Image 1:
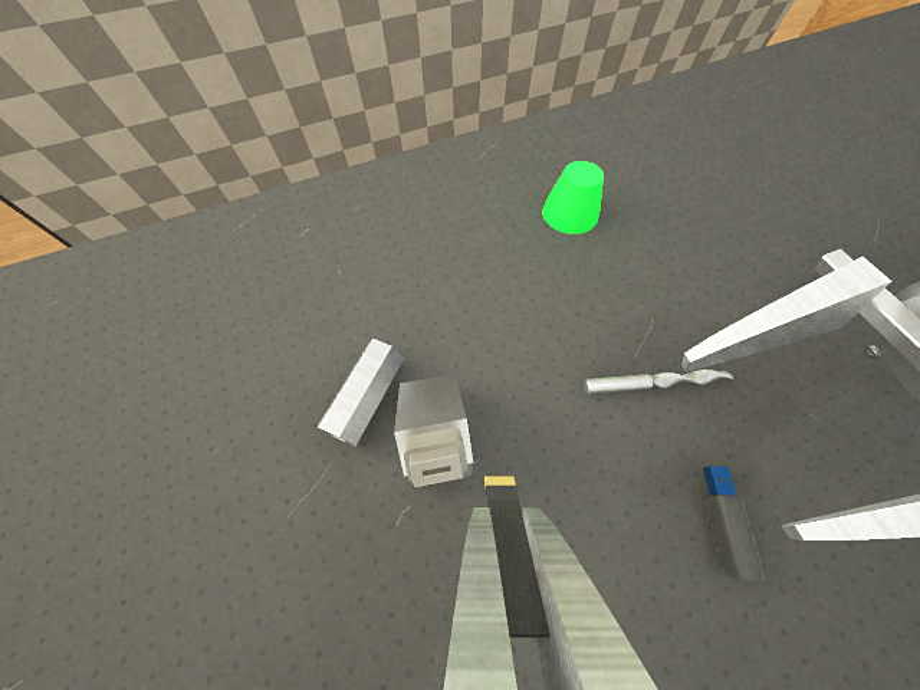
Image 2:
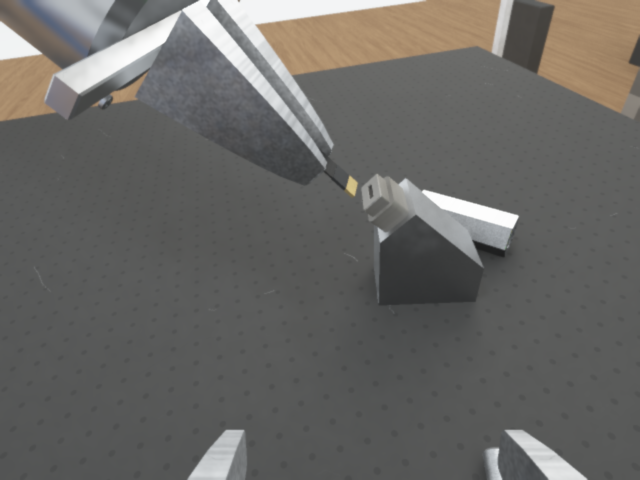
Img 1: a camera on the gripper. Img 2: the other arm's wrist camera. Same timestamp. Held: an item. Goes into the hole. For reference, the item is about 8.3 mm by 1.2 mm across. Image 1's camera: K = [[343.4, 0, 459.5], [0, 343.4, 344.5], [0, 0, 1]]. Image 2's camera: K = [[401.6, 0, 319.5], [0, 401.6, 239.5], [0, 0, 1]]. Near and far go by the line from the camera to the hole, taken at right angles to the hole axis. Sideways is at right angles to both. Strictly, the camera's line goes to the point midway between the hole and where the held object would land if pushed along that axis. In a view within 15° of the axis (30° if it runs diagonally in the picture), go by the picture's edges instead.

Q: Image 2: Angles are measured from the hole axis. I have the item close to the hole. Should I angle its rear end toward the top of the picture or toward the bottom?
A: Bottom
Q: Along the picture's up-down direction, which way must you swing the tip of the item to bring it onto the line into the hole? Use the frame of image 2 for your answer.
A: Upward
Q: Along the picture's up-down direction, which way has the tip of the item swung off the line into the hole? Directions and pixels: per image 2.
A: Downward
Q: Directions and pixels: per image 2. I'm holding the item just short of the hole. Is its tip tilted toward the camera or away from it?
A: Toward the camera.
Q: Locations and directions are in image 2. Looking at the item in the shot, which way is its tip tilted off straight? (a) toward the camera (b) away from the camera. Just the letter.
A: a
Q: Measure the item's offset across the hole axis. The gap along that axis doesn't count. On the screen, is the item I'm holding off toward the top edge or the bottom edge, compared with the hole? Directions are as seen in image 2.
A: bottom
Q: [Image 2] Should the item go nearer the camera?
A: No
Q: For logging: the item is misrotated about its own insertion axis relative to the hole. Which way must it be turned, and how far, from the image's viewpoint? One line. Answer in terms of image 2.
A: counterclockwise 8 degrees
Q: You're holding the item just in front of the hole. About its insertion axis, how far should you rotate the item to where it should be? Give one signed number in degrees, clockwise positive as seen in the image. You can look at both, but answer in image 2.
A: -8°
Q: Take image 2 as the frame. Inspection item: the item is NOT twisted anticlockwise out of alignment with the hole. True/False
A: True
